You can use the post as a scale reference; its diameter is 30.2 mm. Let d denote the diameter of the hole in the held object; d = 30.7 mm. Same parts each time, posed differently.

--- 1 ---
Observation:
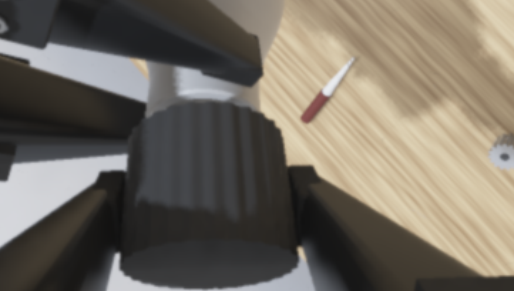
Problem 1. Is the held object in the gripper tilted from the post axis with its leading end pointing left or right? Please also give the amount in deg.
Left, 2°
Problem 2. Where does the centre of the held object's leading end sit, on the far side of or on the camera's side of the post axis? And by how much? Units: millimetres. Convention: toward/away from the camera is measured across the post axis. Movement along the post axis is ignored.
Camera's side, 8.3 mm
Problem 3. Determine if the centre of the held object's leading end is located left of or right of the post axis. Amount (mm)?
Right, 0.7 mm
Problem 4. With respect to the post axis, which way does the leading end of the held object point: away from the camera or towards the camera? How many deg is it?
0°
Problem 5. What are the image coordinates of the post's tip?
(203, 126)
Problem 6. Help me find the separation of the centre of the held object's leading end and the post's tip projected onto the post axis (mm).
11.0 mm

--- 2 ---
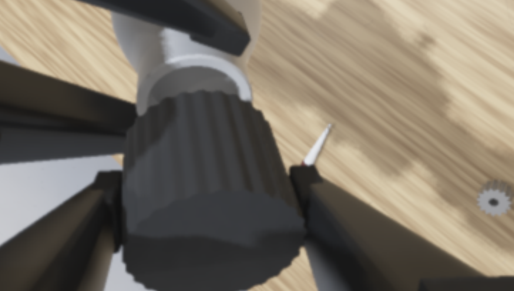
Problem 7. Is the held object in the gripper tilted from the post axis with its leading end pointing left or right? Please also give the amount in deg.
Left, 3°
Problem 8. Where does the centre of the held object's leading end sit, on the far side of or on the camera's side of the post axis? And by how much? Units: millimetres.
Far side, 2.1 mm
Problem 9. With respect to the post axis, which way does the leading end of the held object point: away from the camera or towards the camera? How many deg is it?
Away, 2°
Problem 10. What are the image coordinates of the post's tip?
(195, 105)
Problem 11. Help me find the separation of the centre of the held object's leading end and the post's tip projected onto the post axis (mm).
14.2 mm

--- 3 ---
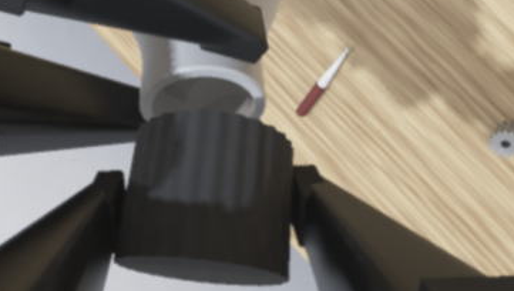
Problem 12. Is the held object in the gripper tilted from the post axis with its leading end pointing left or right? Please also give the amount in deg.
Right, 8°
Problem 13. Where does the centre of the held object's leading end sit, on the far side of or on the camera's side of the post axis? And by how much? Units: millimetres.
Far side, 0.9 mm
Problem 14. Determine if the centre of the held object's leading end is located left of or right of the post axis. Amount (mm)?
Right, 2.4 mm
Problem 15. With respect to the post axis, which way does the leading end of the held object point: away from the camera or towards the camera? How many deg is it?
Towards, 7°
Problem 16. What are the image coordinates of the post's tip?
(203, 109)
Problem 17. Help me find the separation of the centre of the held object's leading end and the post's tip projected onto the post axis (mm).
9.8 mm

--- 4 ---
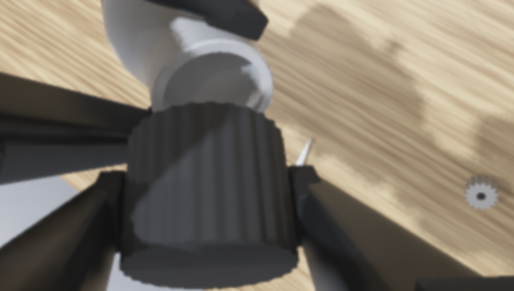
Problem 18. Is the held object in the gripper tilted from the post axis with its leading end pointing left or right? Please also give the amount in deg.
Right, 14°
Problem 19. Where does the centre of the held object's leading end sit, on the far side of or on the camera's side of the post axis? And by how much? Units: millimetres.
Far side, 5.4 mm
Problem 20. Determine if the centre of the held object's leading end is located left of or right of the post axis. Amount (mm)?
Left, 5.6 mm
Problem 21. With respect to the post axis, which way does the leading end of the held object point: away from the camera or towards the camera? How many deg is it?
Towards, 17°
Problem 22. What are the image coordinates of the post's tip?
(214, 98)
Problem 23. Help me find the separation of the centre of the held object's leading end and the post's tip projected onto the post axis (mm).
9.6 mm

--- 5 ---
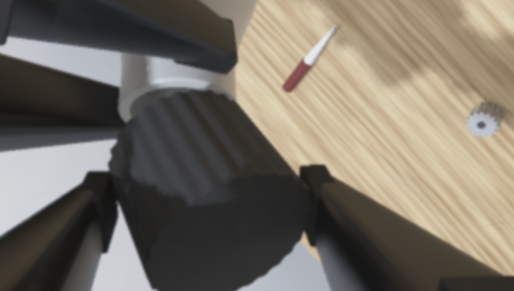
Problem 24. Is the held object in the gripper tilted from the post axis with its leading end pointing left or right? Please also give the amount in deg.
Left, 21°
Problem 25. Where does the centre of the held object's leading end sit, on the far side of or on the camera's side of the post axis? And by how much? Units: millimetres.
Camera's side, 2.7 mm
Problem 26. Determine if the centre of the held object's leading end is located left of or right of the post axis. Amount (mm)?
Right, 1.0 mm
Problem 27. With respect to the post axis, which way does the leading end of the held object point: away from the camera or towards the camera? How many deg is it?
Away, 24°
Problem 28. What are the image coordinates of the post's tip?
(178, 114)
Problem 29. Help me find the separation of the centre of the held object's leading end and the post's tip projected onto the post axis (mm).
12.6 mm

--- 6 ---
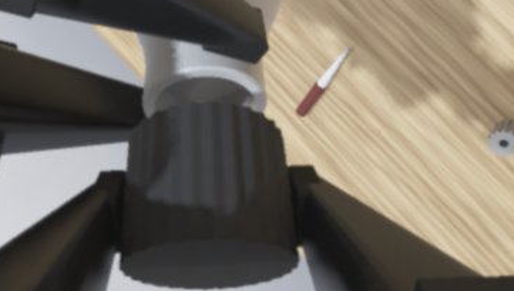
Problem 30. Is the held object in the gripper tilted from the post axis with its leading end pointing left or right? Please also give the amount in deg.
0°
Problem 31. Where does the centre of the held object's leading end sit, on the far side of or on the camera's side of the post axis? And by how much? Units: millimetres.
0.0 mm
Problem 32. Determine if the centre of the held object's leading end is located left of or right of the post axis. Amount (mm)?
0.0 mm
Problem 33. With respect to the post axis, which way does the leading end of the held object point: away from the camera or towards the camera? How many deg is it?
0°
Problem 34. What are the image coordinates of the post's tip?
(205, 108)
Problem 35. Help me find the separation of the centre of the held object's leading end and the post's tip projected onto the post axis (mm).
10.8 mm

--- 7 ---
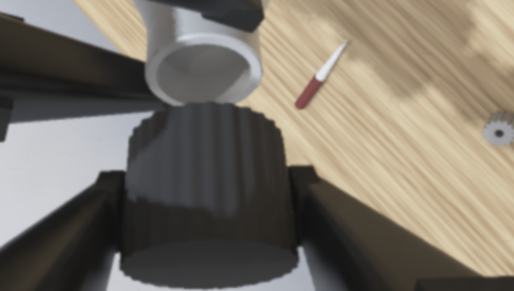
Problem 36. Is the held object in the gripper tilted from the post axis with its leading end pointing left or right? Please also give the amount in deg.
0°
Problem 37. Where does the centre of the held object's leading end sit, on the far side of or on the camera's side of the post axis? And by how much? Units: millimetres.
Camera's side, 0.2 mm
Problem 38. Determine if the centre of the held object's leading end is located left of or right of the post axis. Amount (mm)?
0.0 mm
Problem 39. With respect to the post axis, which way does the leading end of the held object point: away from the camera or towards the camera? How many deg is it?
0°
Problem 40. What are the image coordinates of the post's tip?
(204, 78)
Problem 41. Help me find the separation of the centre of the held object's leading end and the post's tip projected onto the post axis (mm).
20.7 mm

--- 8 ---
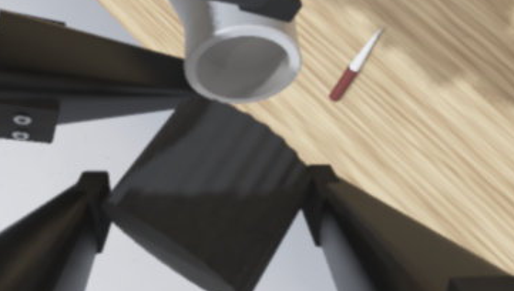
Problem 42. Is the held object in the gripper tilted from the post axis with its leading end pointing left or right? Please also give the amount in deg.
Right, 35°
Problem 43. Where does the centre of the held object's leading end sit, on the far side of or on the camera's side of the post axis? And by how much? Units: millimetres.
Camera's side, 0.5 mm
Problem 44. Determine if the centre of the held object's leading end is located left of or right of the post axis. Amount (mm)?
Left, 2.0 mm
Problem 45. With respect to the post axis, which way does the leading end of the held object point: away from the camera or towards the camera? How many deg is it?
0°
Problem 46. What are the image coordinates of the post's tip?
(243, 70)
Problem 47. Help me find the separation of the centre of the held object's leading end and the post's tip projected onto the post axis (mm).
24.3 mm
